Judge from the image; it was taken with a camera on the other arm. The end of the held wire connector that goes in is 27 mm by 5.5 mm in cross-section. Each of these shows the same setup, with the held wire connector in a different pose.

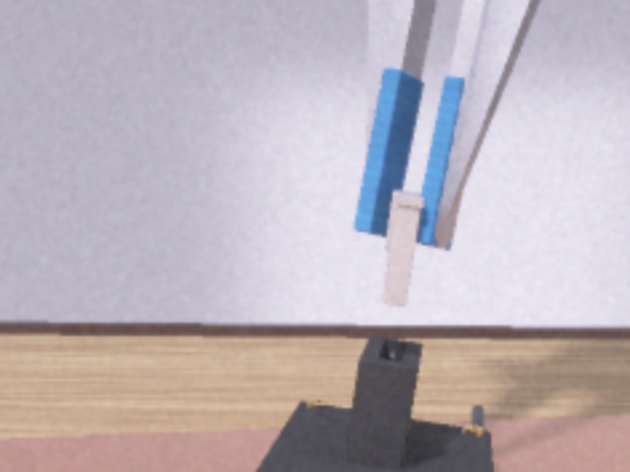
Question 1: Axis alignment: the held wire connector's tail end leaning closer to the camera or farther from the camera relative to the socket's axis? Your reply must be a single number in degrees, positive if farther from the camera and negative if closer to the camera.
0

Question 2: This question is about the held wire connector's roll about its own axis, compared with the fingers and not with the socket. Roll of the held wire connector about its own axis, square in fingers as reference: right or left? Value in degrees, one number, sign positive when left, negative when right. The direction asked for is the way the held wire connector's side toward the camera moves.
-29

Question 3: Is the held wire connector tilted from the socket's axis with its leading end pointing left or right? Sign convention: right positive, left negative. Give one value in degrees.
0

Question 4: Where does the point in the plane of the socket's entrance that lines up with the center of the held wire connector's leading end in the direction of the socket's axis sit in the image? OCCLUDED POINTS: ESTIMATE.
(386, 348)

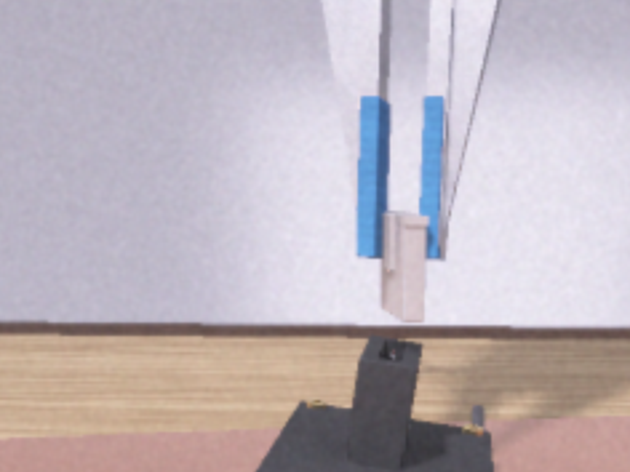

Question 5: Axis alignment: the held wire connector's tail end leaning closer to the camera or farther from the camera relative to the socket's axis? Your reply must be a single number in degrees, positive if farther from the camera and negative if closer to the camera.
0

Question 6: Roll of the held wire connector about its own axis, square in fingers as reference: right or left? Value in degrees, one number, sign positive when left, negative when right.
-27

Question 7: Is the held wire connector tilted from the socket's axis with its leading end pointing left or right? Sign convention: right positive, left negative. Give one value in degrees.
8

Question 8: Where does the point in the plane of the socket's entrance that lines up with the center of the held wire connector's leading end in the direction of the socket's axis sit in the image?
(396, 344)

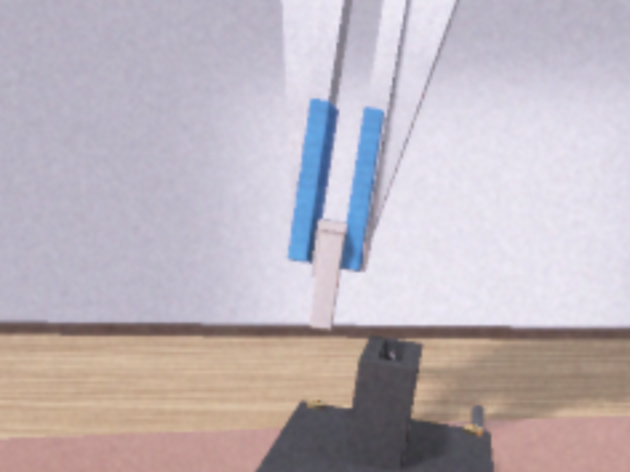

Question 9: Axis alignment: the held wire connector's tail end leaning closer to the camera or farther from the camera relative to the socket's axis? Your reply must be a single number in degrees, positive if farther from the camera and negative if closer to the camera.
3

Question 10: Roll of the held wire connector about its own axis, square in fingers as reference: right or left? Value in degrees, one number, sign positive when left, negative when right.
-9

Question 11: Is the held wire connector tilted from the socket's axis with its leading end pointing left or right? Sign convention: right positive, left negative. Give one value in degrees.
0

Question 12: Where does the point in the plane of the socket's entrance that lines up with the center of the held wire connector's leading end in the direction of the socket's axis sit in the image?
(320, 335)

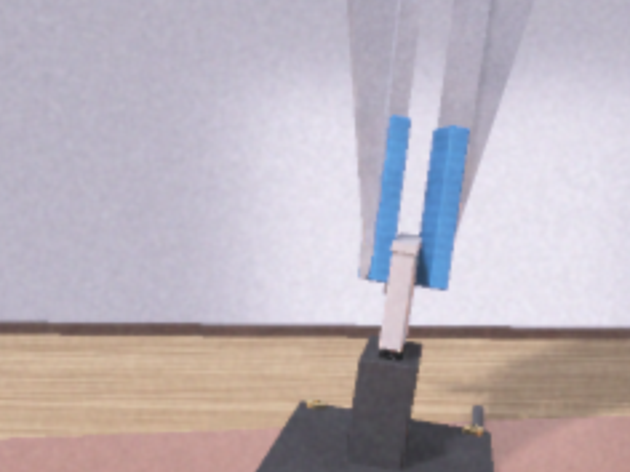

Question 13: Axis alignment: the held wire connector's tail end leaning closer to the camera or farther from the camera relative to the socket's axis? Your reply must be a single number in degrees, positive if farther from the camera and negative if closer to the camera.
0

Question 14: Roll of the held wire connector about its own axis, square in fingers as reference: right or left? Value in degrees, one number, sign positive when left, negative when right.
21

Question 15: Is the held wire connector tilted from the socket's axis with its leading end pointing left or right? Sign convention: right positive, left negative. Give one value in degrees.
0

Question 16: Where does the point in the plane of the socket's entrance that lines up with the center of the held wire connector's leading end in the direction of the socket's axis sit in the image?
(392, 350)

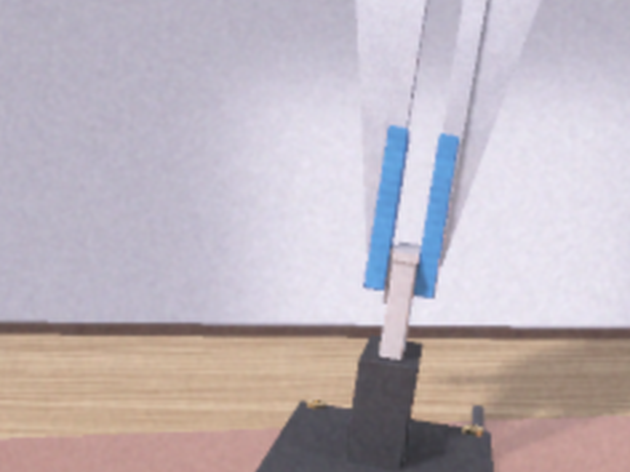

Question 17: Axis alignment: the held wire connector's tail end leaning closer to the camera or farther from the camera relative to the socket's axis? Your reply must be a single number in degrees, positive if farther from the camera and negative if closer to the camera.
0

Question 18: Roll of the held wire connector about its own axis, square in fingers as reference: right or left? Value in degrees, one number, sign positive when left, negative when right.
0

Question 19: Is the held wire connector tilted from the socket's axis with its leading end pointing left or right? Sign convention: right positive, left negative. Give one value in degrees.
0

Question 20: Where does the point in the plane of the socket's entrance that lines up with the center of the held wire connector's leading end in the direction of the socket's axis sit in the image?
(392, 350)

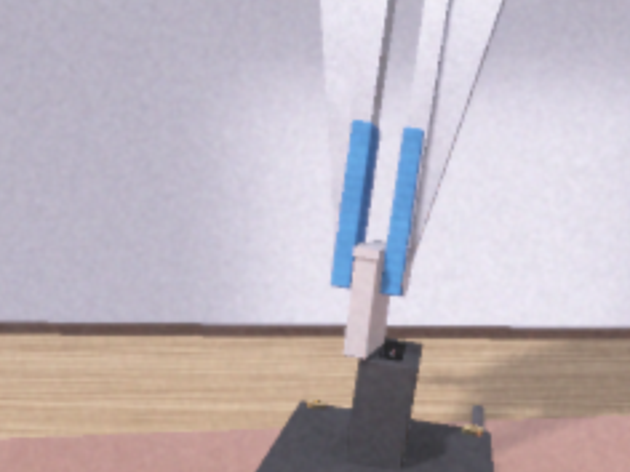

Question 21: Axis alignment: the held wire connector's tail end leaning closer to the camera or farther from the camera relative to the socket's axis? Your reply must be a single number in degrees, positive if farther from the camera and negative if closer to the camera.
0

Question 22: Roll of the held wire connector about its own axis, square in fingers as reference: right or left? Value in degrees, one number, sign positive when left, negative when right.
0

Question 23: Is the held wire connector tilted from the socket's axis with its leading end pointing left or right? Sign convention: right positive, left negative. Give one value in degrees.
1

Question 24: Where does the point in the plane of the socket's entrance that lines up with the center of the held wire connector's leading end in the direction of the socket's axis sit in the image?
(364, 349)

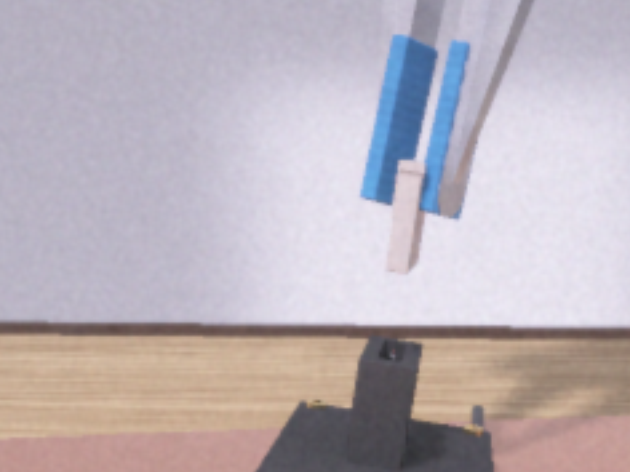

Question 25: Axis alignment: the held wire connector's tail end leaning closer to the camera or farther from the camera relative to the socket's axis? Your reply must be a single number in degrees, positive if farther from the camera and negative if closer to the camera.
0

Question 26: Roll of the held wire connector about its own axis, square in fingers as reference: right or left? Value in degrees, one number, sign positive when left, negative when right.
-32

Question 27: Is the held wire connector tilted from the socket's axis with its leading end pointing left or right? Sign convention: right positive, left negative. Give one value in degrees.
0

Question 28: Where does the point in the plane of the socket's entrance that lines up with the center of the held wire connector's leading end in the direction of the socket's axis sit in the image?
(389, 348)
